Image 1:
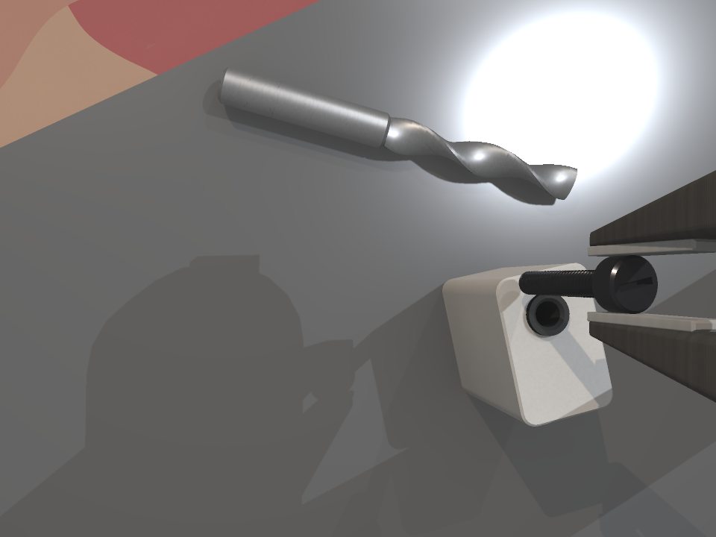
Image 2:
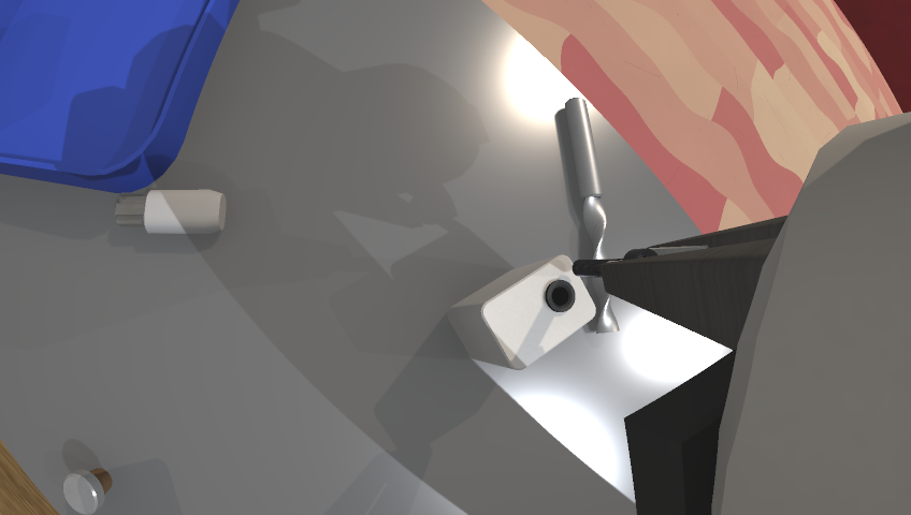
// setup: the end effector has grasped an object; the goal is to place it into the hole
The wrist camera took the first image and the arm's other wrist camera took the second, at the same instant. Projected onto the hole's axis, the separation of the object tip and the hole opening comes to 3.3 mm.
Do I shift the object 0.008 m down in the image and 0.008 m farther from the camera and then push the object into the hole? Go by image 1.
Not yet. Tilt the object's back end 7° closer to the camera, pivoting on its tip. Then make that move, and guide it straight in.
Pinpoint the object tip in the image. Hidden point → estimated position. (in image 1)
[528, 282]
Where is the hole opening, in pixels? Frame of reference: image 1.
[549, 314]
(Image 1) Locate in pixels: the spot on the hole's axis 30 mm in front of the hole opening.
[618, 321]
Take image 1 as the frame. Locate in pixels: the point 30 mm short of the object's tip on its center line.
[611, 284]
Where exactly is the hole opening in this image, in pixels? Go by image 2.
[561, 296]
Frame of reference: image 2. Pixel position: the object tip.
[578, 268]
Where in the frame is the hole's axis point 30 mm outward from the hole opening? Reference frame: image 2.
[611, 289]
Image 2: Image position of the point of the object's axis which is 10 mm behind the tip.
[595, 268]
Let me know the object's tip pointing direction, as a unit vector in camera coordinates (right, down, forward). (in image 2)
[-0.29, 0.01, 0.96]
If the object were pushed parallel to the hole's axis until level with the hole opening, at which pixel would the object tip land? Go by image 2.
[573, 269]
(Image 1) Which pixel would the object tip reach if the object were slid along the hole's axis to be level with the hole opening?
[522, 282]
